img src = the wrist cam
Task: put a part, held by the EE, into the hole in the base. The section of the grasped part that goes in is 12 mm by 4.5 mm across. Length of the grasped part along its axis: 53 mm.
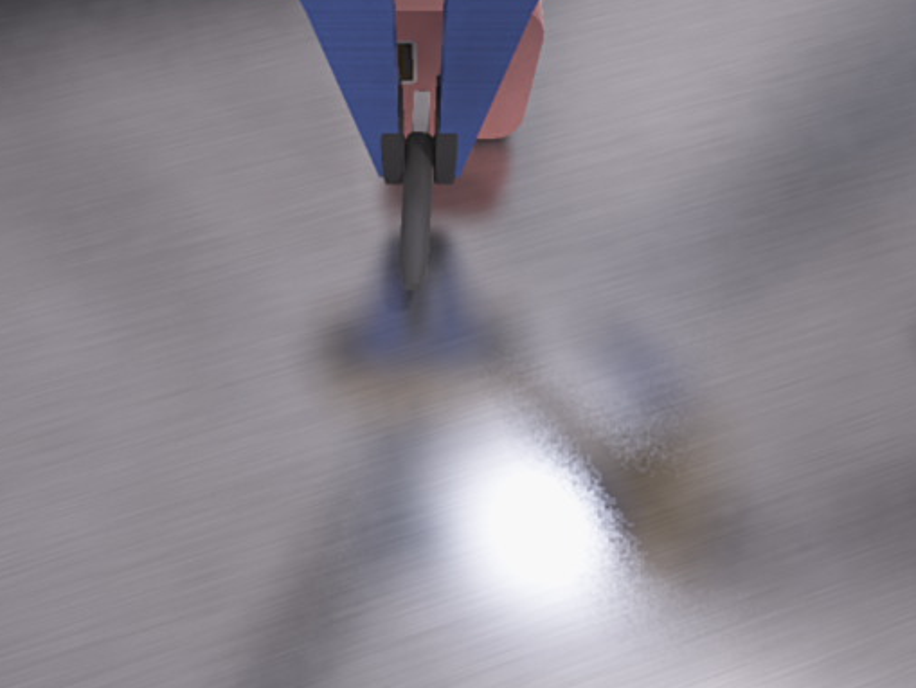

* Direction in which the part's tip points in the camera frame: [0.05, -1.00, 0.06]
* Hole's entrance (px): (404, 62)
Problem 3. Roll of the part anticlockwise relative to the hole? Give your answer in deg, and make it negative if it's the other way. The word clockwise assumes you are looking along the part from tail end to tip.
0
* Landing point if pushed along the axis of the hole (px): (422, 74)
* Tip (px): (422, 103)
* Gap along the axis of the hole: 10.3 mm
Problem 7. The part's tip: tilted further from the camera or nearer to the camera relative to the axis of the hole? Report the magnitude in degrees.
Nearer, 13°
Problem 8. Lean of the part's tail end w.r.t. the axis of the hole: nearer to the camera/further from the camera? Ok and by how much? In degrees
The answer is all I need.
Further, 13°
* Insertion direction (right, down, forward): [0.00, -0.96, 0.28]
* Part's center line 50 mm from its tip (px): (413, 275)
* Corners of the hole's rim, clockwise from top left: (394, 43), (413, 43), (413, 80), (396, 80)
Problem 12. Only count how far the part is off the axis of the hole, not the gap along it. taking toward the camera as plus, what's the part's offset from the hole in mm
-3.9 mm
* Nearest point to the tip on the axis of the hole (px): (404, 92)
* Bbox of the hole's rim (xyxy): [394, 43, 413, 80]
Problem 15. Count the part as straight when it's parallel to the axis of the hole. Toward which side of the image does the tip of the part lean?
Right
